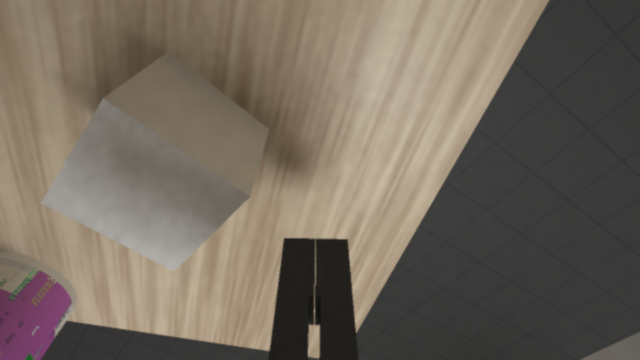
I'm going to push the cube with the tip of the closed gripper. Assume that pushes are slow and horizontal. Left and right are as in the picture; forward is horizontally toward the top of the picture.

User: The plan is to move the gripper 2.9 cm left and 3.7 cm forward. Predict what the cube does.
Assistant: It slides, and turns counterclockwise by about 30° (seen from above).
